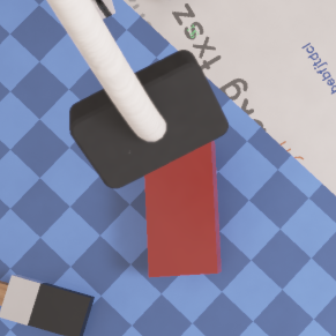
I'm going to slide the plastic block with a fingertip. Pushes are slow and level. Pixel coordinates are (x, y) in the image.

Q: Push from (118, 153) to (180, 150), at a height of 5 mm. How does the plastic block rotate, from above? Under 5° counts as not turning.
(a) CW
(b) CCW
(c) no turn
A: a
